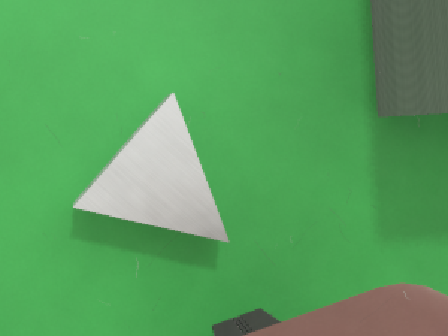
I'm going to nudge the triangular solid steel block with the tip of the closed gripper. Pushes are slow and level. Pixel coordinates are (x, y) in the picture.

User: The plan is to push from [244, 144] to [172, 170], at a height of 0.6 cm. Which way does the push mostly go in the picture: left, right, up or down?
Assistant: left

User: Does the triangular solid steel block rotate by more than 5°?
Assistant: No.
